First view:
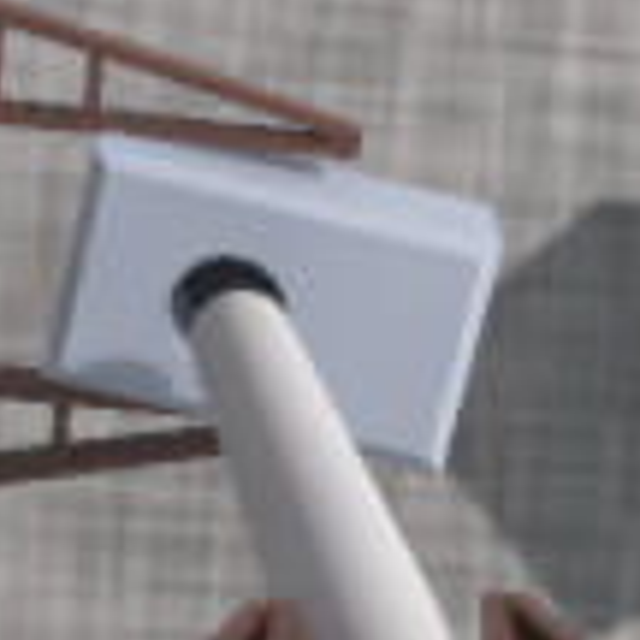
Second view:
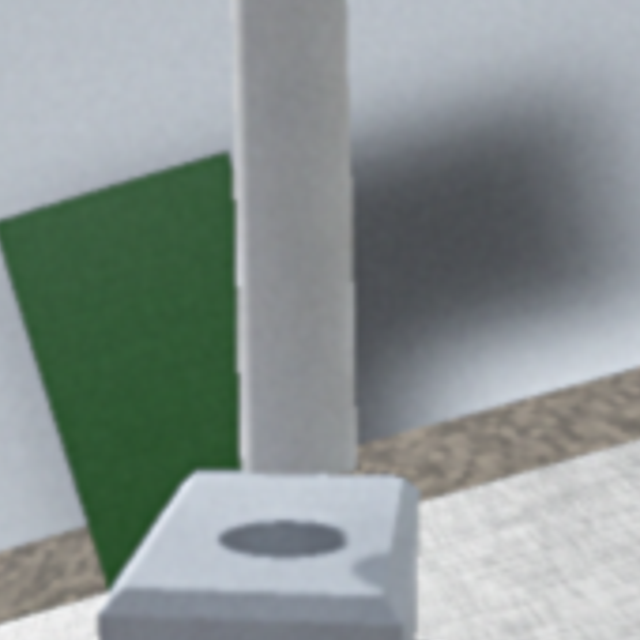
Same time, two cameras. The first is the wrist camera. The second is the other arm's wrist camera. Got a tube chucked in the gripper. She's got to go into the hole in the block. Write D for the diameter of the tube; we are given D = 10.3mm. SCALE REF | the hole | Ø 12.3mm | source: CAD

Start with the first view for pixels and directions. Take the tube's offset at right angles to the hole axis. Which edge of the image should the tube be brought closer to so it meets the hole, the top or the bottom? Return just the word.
top
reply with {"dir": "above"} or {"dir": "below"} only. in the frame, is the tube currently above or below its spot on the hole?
{"dir": "below"}
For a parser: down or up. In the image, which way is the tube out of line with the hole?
down
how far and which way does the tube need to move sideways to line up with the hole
1.6 mm left
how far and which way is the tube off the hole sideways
1.6 mm right
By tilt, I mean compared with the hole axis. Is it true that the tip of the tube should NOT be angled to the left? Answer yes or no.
yes
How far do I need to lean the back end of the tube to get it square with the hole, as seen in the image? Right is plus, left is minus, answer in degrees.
-7°
